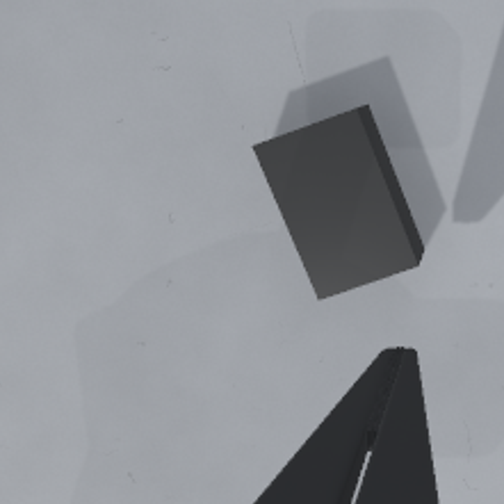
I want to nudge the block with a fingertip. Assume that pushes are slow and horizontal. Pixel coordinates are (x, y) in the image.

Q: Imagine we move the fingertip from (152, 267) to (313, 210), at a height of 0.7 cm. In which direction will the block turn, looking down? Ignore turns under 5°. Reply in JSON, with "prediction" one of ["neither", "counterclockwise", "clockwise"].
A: {"prediction": "neither"}
